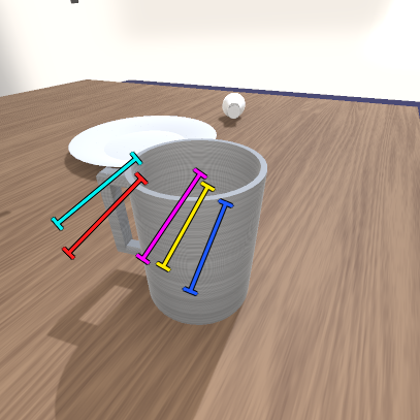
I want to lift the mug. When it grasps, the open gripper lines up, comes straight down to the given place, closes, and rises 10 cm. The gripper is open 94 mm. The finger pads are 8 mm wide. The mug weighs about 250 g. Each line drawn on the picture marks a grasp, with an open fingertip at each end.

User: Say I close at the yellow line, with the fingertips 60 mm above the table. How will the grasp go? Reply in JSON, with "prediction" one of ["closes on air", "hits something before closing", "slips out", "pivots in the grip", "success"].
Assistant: {"prediction": "success"}
